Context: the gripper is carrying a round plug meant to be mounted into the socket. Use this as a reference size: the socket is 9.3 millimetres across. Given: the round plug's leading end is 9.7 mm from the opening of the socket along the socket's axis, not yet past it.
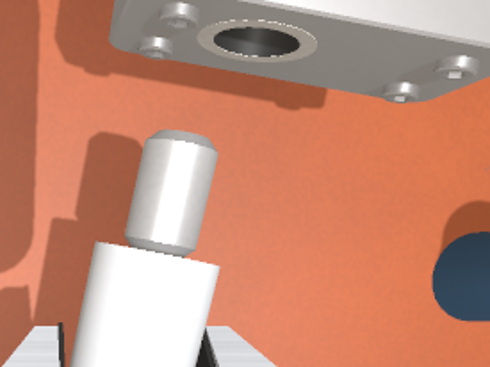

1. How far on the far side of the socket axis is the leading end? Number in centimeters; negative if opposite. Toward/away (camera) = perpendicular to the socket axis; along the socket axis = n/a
0.41
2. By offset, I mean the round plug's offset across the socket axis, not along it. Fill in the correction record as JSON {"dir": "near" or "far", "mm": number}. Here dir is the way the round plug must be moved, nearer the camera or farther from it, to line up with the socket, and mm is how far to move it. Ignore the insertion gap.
{"dir": "near", "mm": 4.1}
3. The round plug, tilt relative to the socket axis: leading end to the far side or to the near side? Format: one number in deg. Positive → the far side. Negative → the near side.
-2.1
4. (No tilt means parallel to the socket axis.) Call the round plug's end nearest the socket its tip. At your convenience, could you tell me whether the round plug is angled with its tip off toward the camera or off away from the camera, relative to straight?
Toward
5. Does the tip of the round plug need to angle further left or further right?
Further left
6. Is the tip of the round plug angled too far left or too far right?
Too far right
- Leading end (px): [184, 136]
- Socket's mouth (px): [256, 42]
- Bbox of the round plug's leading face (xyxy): [158, 129, 209, 142]
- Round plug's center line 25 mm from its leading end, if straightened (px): [147, 343]
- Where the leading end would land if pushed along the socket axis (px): [199, 49]
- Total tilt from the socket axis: 3.7°
